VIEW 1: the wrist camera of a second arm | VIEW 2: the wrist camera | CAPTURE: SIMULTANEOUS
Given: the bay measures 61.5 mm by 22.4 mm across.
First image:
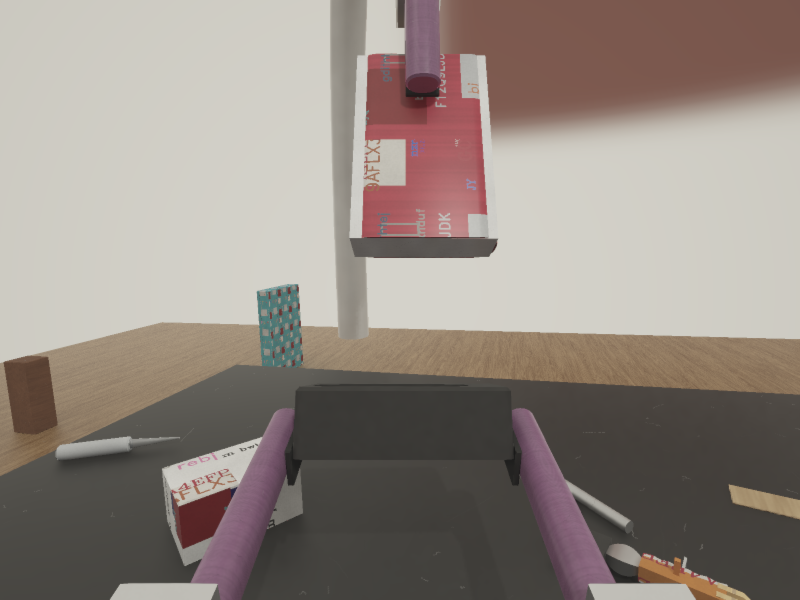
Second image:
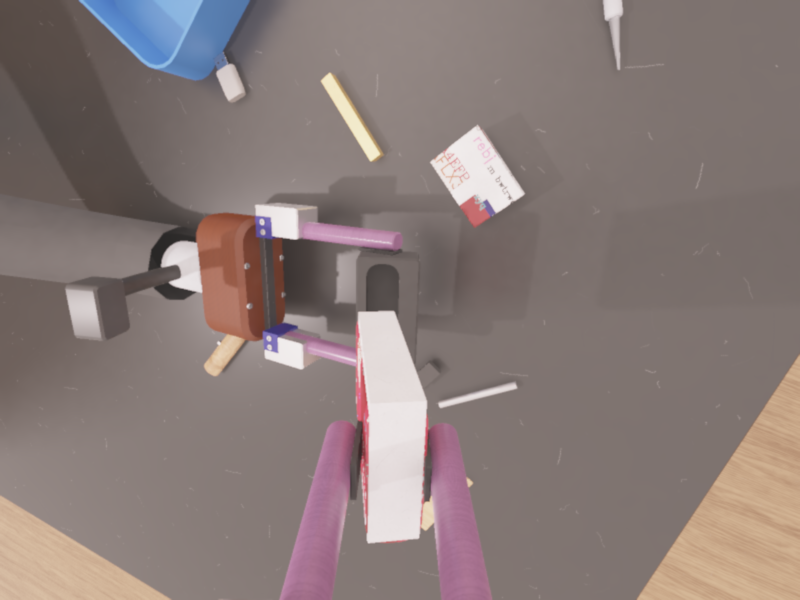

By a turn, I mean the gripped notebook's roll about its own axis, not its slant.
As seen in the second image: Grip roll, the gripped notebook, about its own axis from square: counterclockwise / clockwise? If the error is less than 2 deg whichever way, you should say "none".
none
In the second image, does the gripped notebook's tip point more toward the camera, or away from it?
away
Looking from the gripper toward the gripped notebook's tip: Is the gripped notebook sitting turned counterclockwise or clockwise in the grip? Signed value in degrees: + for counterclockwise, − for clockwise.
0
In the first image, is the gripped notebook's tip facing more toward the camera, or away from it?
toward
